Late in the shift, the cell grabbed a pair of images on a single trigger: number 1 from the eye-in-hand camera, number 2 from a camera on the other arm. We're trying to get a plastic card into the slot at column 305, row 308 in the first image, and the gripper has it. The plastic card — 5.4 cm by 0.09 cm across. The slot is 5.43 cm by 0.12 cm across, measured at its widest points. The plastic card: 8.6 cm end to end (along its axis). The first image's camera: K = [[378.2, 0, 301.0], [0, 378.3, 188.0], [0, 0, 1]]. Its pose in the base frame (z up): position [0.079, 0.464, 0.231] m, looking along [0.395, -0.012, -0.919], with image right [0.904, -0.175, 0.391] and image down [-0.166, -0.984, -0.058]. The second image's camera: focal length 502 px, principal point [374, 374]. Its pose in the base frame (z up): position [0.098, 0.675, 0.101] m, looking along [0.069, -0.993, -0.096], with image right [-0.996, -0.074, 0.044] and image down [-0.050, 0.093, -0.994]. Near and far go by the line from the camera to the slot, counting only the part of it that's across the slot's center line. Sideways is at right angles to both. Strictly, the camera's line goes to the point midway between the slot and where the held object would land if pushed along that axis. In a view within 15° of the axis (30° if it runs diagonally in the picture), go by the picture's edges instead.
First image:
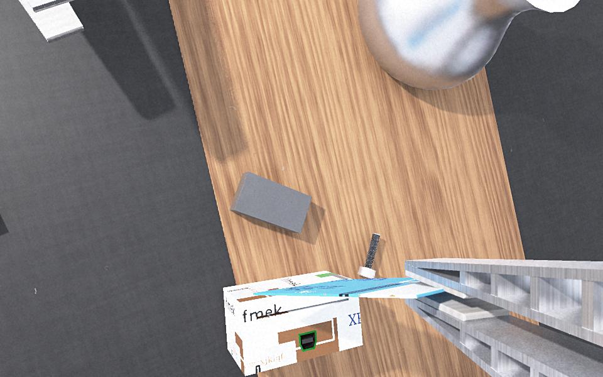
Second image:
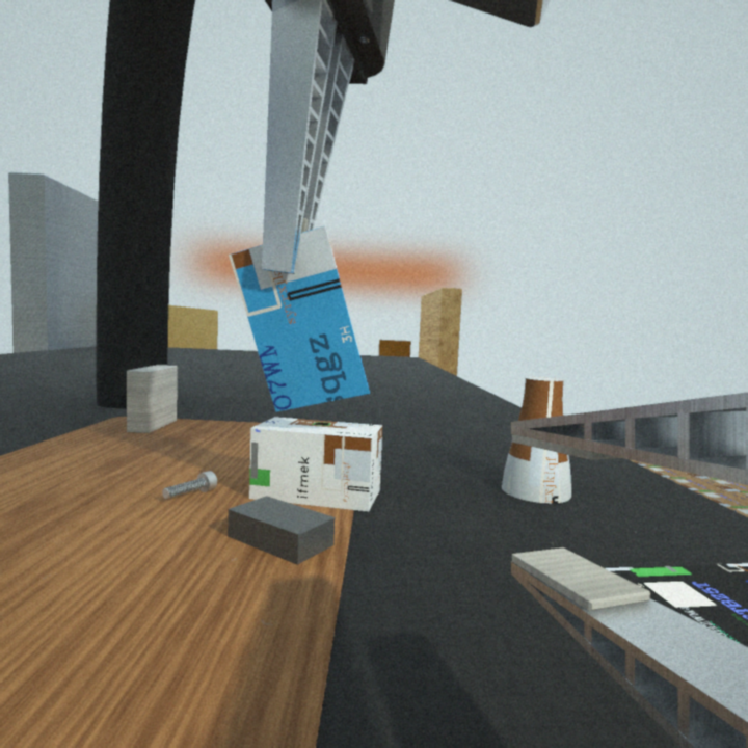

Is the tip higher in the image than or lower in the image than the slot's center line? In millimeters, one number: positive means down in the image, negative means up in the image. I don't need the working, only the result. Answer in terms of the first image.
-8.5
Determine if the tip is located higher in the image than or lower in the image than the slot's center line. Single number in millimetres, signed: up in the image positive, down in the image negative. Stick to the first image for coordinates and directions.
8.5
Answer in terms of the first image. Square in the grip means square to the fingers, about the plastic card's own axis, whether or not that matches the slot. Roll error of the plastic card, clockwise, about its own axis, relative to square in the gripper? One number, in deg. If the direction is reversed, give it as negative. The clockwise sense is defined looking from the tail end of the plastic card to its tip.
2
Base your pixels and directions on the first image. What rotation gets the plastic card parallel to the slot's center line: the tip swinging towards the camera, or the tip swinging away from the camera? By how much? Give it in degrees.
9 degrees away
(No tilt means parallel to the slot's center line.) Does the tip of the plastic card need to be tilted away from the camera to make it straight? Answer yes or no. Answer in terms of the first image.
yes
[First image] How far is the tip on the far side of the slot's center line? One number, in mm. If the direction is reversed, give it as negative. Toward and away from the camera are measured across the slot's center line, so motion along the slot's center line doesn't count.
-16.8
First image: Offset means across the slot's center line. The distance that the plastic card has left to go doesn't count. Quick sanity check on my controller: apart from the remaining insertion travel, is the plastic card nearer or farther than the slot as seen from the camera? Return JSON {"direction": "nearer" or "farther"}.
{"direction": "nearer"}
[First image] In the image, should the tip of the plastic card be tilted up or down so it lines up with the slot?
up
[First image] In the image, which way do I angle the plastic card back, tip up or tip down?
Tip up
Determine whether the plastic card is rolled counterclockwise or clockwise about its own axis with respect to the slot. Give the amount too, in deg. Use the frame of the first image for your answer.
4 degrees clockwise
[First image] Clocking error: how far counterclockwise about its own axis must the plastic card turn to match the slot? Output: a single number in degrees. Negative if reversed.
4
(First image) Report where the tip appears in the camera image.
[300, 286]
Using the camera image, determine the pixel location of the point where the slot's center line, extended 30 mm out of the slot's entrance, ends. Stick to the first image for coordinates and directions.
[331, 323]
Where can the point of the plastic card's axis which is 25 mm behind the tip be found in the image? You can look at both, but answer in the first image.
[335, 286]
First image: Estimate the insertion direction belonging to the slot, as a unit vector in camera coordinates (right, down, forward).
[-0.39, 0.06, 0.92]
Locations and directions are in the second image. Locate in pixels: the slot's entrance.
[313, 429]
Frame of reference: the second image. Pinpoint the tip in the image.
[321, 402]
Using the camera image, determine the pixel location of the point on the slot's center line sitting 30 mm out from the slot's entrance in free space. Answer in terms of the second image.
[315, 377]
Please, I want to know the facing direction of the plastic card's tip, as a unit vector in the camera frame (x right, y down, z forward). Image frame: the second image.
[0.25, 0.95, 0.18]
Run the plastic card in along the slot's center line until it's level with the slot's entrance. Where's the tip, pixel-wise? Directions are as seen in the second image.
[320, 436]
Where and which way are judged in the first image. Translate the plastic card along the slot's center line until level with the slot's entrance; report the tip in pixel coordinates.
[287, 280]
